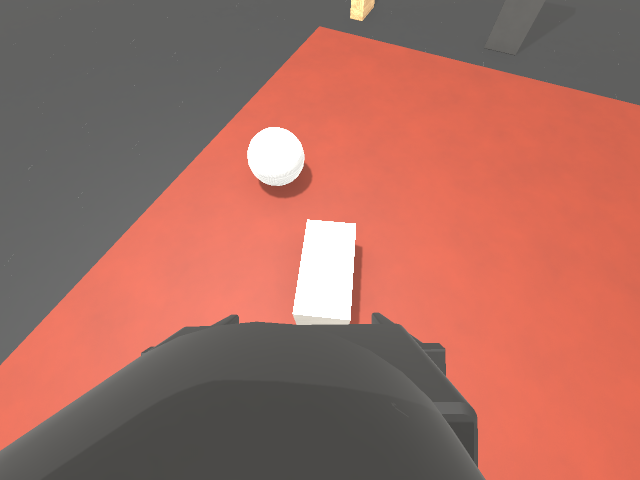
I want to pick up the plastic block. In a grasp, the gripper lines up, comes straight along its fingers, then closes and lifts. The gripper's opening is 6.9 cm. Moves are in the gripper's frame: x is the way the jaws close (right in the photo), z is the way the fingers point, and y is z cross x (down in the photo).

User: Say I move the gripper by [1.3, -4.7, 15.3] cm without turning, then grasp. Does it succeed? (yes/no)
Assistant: yes
